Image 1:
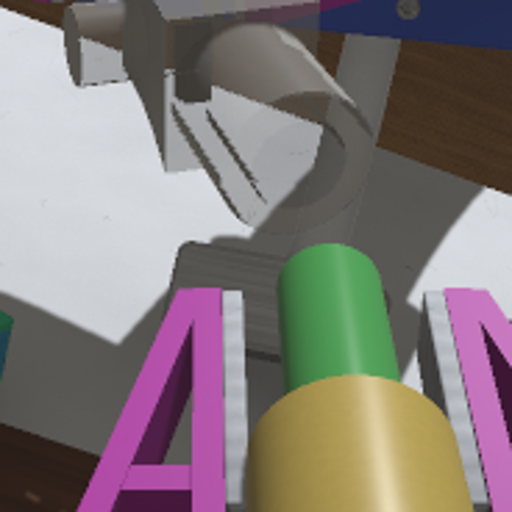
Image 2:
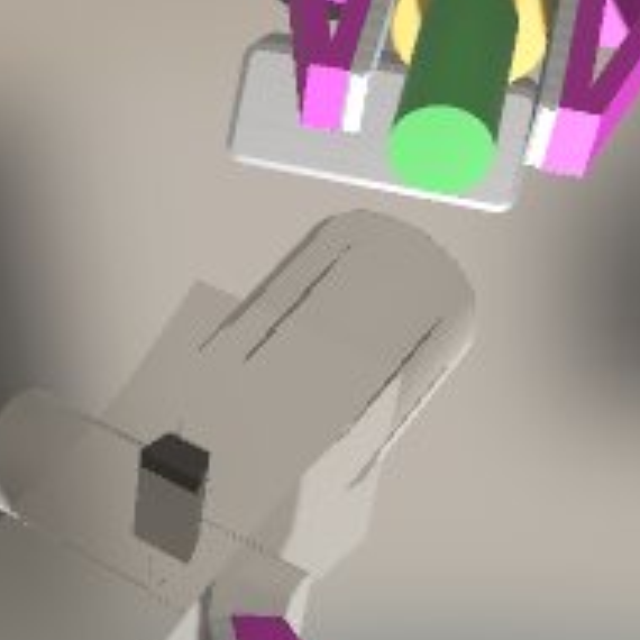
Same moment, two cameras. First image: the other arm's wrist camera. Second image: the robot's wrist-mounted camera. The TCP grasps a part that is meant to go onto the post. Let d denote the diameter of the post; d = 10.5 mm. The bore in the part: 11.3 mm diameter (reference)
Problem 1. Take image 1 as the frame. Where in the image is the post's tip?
(328, 289)
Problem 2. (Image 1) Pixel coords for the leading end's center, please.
(299, 165)
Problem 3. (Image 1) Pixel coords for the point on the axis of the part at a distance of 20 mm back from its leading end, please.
(240, 86)
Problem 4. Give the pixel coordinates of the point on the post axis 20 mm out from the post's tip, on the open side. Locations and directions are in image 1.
(316, 195)
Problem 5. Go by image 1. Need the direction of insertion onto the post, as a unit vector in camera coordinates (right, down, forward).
[-0.01, 0.40, -0.91]
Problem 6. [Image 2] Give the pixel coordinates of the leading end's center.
(385, 292)
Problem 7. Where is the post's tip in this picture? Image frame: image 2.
(440, 150)
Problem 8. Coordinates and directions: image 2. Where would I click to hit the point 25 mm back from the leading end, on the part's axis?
(249, 448)
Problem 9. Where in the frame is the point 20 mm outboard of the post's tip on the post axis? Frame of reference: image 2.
(413, 264)
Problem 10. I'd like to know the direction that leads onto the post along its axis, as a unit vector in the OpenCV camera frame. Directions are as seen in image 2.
[0.35, -0.62, 0.70]
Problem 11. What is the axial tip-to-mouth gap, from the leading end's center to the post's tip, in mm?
20.8 mm
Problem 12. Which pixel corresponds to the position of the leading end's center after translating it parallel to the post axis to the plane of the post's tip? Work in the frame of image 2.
(414, 174)
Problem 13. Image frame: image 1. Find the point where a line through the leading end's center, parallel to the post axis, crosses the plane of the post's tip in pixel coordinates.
(310, 260)
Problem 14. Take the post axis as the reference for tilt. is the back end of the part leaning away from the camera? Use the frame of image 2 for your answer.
yes
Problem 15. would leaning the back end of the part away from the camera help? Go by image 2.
no
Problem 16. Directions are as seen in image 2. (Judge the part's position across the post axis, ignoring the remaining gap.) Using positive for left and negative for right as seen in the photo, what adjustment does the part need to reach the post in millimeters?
-1.9 mm
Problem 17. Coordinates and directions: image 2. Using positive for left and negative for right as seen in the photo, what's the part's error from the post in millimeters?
+1.9 mm
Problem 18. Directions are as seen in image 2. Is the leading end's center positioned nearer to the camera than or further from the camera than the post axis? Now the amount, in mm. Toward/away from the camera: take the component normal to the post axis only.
Further, 3.3 mm
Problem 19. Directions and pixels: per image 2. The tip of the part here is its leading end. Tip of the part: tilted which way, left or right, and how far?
18° to the right
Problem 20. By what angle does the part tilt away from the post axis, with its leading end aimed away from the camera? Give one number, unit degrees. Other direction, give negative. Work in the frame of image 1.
7
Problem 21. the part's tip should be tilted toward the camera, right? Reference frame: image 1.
yes
